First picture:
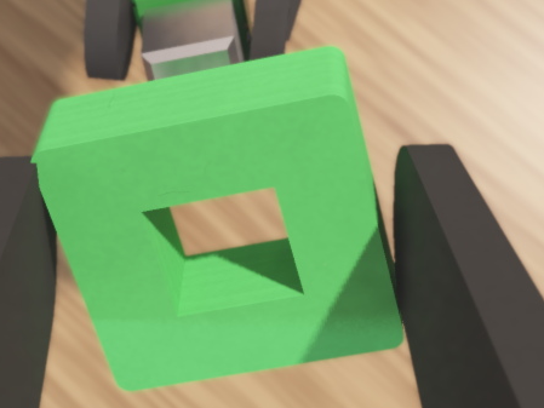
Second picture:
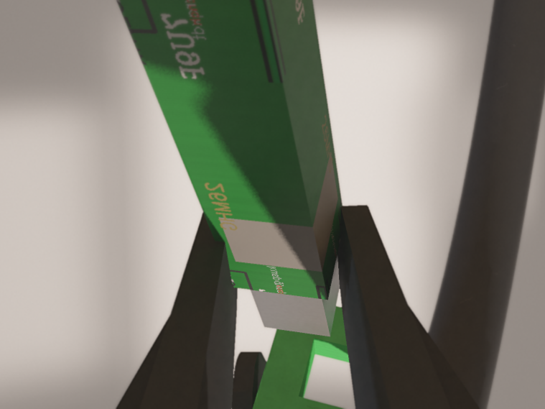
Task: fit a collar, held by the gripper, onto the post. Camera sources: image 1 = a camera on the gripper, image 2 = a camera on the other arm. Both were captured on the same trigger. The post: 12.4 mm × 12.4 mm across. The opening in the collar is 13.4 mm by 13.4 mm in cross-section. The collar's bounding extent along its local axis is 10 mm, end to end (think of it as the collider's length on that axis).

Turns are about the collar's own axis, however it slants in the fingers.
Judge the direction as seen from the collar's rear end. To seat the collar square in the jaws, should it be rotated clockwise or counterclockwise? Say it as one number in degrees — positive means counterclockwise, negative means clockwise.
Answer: -13

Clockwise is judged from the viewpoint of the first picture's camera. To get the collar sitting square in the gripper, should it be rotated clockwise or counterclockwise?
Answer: clockwise
